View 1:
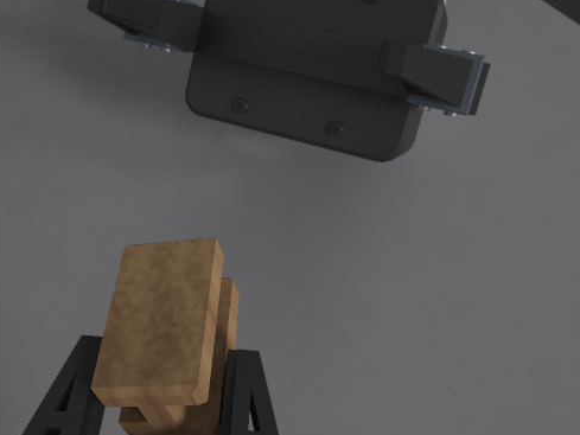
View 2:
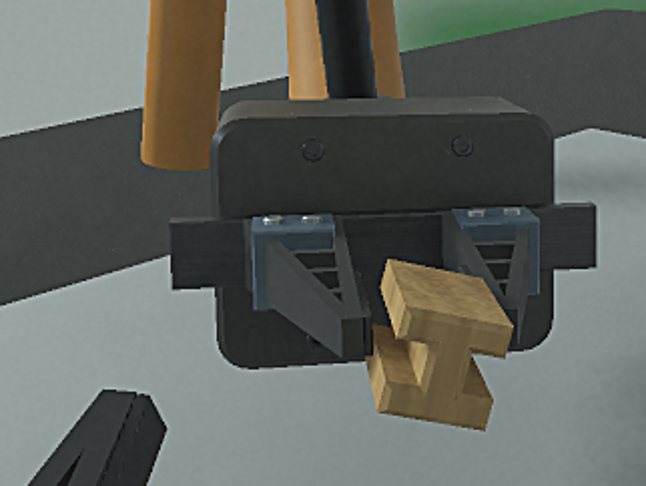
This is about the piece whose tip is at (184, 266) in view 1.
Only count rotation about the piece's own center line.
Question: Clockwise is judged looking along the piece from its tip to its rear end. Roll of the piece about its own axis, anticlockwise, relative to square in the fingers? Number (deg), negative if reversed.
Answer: -15

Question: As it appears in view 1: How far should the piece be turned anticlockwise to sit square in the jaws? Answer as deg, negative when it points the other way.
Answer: -15

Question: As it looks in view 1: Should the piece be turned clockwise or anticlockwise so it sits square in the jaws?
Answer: clockwise

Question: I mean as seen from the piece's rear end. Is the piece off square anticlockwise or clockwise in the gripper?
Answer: anticlockwise
